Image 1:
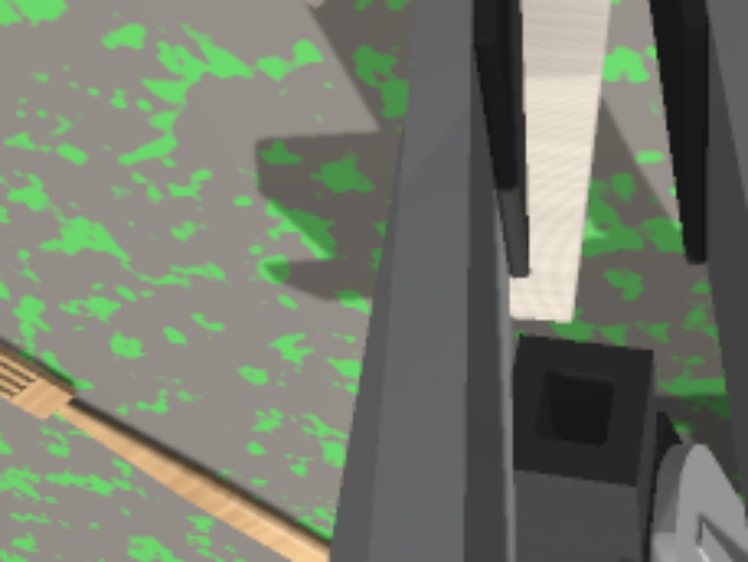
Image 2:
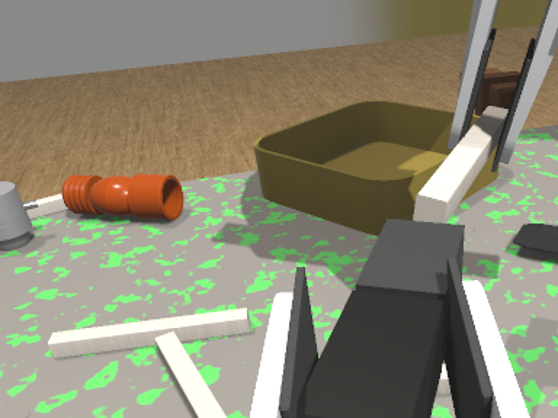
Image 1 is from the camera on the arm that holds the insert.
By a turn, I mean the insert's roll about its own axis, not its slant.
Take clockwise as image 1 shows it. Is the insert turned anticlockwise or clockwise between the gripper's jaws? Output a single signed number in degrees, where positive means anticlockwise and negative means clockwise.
-5.3
